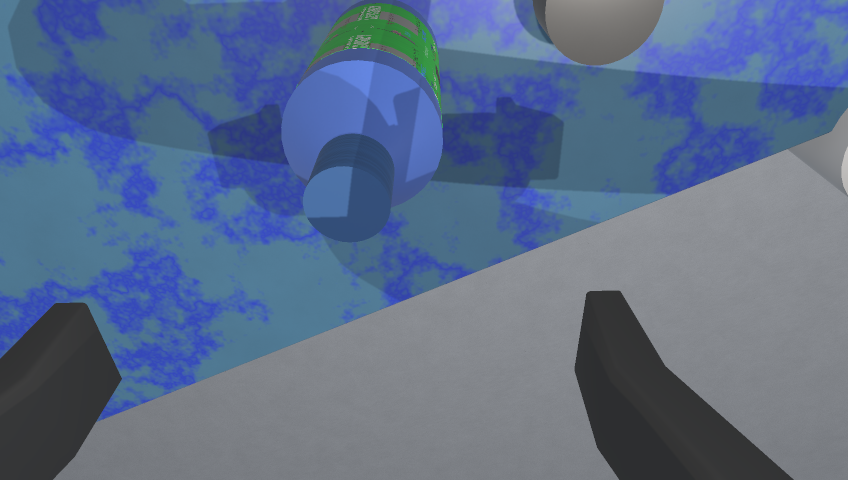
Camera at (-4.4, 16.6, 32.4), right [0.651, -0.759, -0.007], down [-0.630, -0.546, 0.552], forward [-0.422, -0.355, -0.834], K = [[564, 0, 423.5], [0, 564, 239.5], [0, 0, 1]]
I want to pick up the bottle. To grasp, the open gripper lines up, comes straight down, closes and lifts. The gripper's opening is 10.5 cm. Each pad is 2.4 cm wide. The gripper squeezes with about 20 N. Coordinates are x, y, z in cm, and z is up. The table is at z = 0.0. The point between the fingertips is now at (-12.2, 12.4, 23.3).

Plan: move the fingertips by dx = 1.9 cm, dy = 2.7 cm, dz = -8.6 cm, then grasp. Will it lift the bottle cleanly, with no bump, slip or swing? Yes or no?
No
